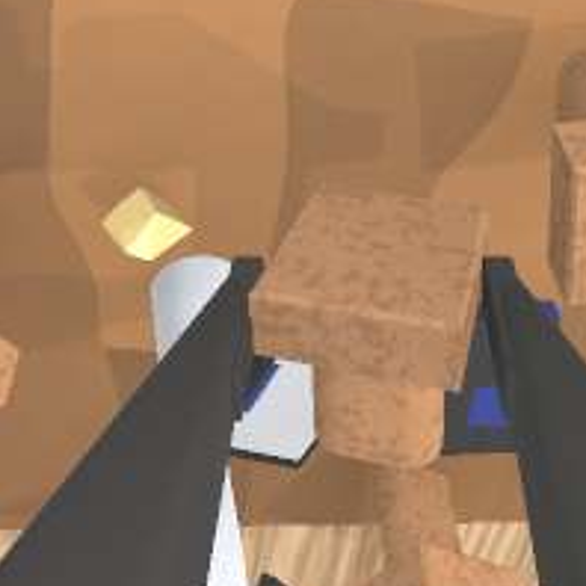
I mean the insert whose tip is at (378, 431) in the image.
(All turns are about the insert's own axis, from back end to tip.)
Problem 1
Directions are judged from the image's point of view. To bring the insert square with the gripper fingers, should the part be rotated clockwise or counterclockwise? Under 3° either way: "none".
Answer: counterclockwise

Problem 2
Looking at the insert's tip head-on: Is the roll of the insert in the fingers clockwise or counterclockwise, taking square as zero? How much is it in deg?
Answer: 14° counterclockwise

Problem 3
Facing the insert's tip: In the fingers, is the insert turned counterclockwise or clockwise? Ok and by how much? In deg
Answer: 14° counterclockwise

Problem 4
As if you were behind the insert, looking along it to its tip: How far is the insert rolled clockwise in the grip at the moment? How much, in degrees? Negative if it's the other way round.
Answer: +14
